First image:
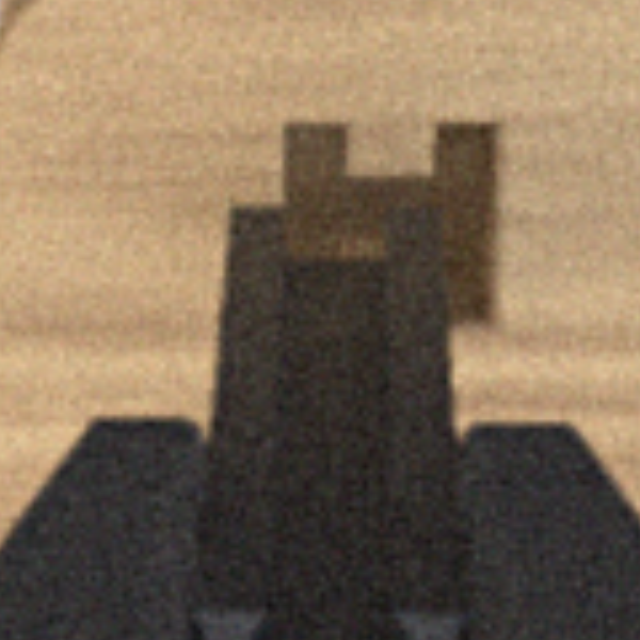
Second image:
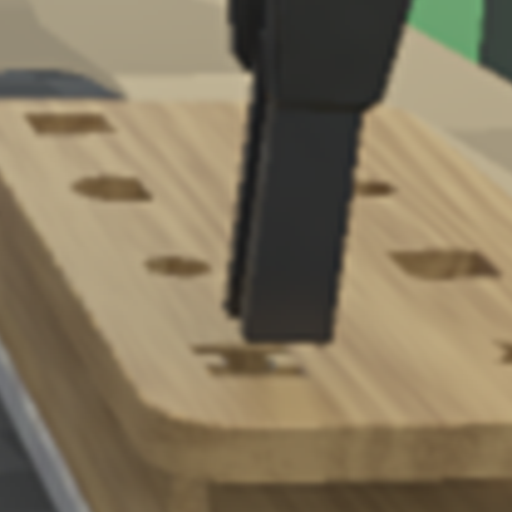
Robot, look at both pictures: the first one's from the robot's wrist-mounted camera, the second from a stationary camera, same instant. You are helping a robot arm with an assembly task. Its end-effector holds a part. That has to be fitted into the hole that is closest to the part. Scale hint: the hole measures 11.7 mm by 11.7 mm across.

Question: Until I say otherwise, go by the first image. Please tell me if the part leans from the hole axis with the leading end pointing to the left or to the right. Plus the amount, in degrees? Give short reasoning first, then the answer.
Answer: Leading end at (334,298)
30 mm back along its center line: (331,547)
If it were straight, that would be at (357,523)
The difference has a component of 29.0 px to the left
At about 22.07 px/mm, that's 29.0 / 22.07 = 1.3 mm
Its tail end leans asin(1.3 / 30) = 2° that way, so its leading end points to the right
So: 2° right

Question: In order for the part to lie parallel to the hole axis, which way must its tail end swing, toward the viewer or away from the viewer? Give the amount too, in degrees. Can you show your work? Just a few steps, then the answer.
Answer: Leading end at (334,298)
30 mm back along its center line: (331,547)
If it were straight, that would be at (357,523)
The difference has a component of 21.6 px away from the viewer
At about 20.19 px/mm, that's 21.6 / 20.19 = 1.1 mm
Its tail end leans asin(1.1 / 30) = 2° that way, so its leading end points toward the viewer
So: 2° toward

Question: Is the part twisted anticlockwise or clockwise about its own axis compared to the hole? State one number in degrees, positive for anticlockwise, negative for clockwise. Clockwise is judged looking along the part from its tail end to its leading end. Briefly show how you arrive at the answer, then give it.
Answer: Across its leading end, its midline runs from (241,297) to (427,299)
Matched to the hole, that would run from (241,297) to (427,299)
So it's rolled about 0°
So: 0

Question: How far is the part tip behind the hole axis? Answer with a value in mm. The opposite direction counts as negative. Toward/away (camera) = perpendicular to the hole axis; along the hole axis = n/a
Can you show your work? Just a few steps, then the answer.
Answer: The first image: leading end at (334,298), hole at (389,227)
The second image: leading end at (276,330), hole at (248,359)
Let g be the gap along the axis, d the offset away from the first image's camera, and s the offset to the right in the first image
s ≈ -3.4 mm
In the first image it looks 3.3 mm out along the axis: 0.32 g + 0.95 d + 0.03 s = 3.3
In the second image it looks 3.9 mm out along the axis: 0.95 g + 0.13 d + 0.3 s = 3.9
Solving: g = 4.9 mm, d = 1.9 mm
So: 1.9
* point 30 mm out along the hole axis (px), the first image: (421,433)
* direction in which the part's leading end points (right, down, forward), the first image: [0.04, -0.40, 0.92]
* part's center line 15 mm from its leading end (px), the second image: (291,214)
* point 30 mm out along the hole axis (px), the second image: (265,125)
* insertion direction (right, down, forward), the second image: [-0.04, 0.95, 0.30]
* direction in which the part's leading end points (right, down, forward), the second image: [-0.09, 0.94, 0.33]
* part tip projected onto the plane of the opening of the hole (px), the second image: (273,368)
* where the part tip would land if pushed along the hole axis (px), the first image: (331,268)
